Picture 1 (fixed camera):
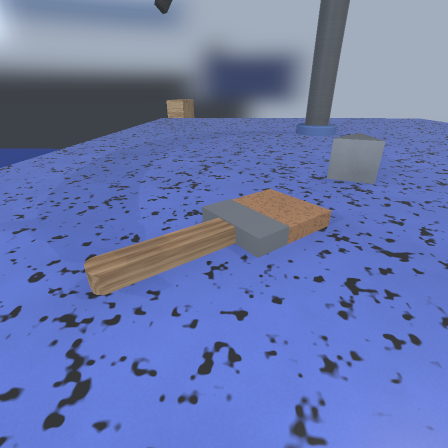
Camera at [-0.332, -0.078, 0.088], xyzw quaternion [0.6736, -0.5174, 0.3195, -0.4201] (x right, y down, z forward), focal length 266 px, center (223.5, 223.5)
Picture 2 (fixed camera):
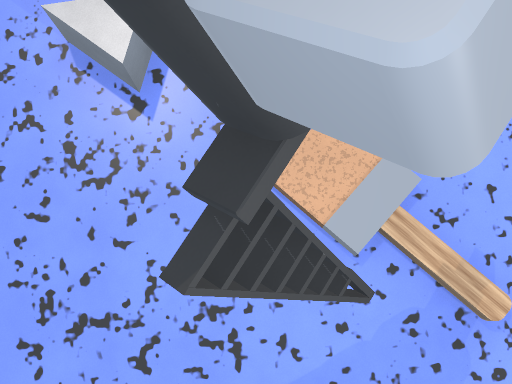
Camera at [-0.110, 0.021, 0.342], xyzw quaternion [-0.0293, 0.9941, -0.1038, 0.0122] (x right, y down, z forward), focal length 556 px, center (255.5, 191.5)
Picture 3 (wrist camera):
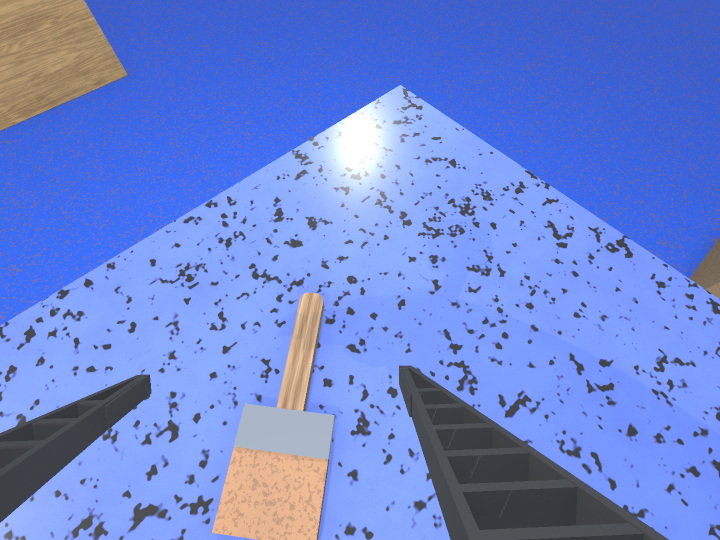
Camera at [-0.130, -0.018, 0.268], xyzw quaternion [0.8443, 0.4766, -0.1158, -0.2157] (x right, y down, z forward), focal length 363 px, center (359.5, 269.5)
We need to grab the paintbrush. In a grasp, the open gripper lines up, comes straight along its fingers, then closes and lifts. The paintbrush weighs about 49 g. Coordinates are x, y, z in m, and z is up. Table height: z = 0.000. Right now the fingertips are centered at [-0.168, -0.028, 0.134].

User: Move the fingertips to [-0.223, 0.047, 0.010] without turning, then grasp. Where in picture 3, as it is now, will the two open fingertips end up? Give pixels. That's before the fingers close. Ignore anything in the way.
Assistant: [308, 300] and [422, 297]

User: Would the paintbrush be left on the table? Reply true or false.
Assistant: true

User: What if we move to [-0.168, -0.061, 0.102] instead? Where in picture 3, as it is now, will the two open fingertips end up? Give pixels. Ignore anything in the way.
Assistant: [109, 441] and [325, 433]

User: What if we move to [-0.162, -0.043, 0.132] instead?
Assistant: [117, 421] and [373, 411]
